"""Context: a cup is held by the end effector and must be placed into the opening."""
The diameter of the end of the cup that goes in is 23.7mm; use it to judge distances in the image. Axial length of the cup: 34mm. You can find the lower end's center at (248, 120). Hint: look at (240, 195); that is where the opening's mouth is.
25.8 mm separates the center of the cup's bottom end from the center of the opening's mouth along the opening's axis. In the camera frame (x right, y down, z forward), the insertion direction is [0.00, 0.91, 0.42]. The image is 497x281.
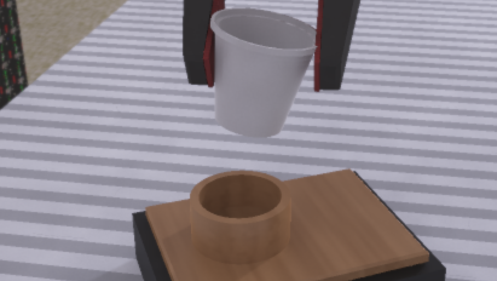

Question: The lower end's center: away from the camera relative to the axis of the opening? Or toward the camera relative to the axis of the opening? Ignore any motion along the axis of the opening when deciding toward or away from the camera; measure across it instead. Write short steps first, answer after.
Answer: Lower end at (248, 120), opening at (240, 195)
Gap along the axis ≈ 25.8 mm
Pushed straight in, it lands at (249, 186)
Its miss has a component of 9.0 px away from the camera
Scale that way ≈ 1.48 px/mm
Offset = 9.0 / 1.48 = 6.1 mm
=> away

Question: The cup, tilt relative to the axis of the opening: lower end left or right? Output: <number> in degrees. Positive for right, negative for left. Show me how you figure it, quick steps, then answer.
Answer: Lower end at (248, 120)
30 mm back along its center line: (265, 39)
If it were straight, that would be at (247, 37)
The difference has a component of 17.8 px right
At about 3.08 px/mm, that's 17.8 / 3.08 = 5.8 mm
Its upper end leans asin(5.8 / 30) = 11° that way, so its lower end points left
=> -11

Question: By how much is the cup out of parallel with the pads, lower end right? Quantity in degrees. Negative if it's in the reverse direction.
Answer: -11

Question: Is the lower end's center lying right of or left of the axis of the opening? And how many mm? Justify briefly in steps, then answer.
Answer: Lower end at (248, 120), opening at (240, 195)
Gap along the axis ≈ 25.8 mm
Pushed straight in, it lands at (249, 186)
Its miss has a component of 9.6 px right
Scale that way ≈ 2.84 px/mm
Offset = 9.6 / 2.84 = 3.4 mm
=> right, 3.4 mm
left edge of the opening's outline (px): (198, 196)
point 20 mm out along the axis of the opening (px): (239, 144)
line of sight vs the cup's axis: 64 deg
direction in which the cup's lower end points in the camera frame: [-0.20, 0.89, 0.41]
